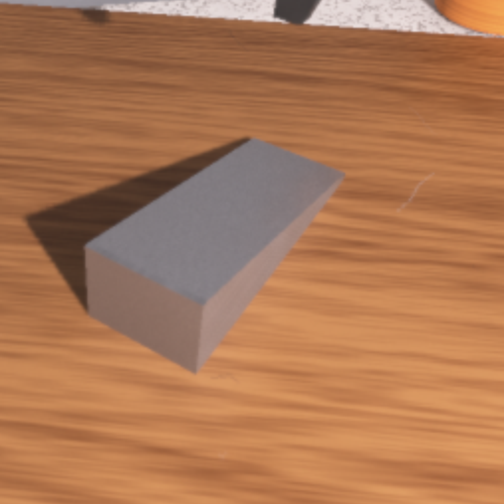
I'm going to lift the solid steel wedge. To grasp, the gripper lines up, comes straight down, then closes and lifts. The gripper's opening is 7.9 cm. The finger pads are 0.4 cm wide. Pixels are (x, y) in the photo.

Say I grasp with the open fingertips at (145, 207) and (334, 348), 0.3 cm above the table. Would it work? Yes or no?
Yes
